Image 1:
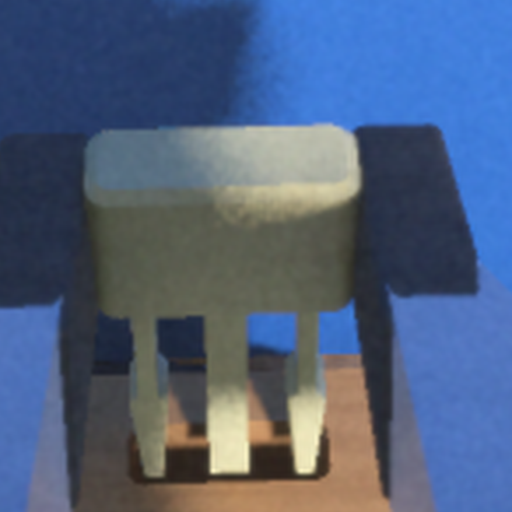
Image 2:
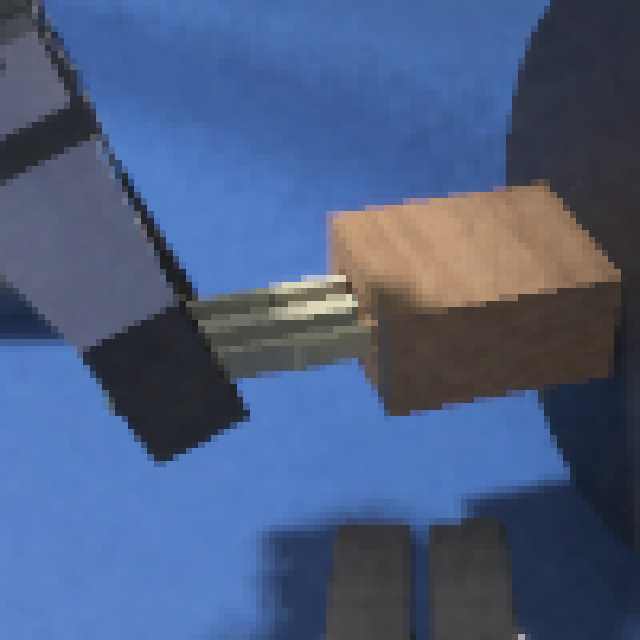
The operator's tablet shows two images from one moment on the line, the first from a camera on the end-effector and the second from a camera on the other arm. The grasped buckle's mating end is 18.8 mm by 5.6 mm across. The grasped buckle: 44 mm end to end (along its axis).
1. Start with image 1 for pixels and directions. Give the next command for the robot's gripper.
It's lined up and straight, so push it straight in.
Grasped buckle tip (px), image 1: (229, 451)
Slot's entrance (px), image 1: (229, 451)
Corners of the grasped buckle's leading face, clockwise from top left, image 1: (145, 429), (311, 425), (314, 472), (144, 477)
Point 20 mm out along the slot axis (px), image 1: (226, 332)
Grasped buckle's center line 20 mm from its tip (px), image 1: (226, 331)
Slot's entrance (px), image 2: (358, 314)
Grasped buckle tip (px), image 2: (357, 314)
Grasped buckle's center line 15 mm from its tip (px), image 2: (270, 329)
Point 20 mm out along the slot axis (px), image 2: (241, 334)
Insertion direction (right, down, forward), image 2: [0.94, -0.20, 0.28]
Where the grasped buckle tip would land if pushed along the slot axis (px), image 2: (358, 314)
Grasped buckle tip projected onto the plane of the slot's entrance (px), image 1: (229, 451)
